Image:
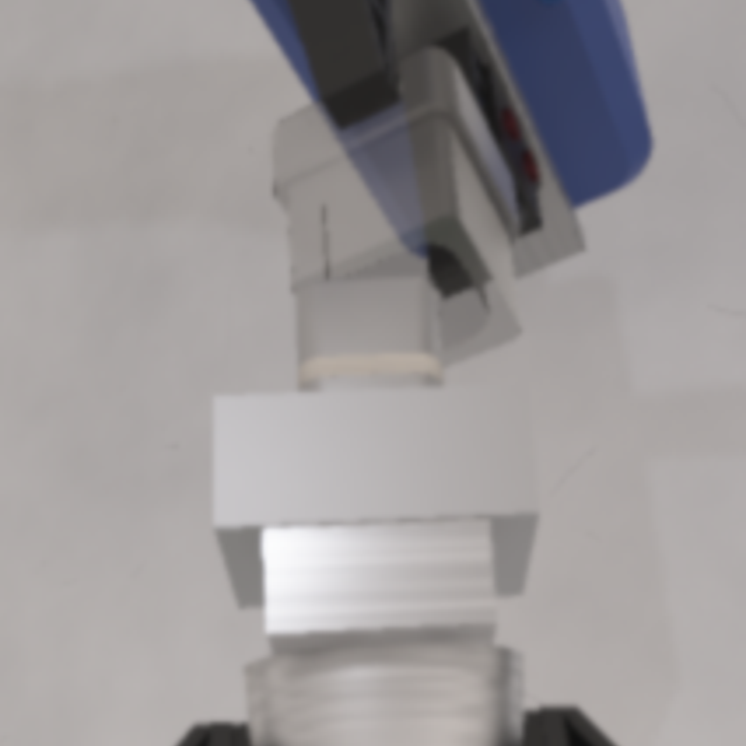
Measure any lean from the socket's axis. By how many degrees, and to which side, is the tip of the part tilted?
2° to the right
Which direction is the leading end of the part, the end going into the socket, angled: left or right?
right
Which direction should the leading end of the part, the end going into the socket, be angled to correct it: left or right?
left
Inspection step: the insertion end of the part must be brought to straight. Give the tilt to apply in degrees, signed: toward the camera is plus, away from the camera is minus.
-8°
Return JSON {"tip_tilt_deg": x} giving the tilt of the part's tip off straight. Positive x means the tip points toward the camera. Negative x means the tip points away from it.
{"tip_tilt_deg": 8}
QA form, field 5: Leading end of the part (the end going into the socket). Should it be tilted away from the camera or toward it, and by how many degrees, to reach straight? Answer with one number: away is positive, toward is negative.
8°
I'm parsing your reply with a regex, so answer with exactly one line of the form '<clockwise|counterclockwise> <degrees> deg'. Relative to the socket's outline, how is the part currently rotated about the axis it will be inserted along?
clockwise 25 deg
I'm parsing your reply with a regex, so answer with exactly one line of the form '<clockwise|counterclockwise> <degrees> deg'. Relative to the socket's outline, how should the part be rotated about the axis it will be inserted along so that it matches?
counterclockwise 25 deg
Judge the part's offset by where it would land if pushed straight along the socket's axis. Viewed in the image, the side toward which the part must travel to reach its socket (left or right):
Right
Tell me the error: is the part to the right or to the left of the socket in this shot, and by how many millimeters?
To the left, 4.6 millimeters
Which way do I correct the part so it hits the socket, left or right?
right
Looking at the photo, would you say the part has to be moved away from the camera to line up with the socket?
Yes
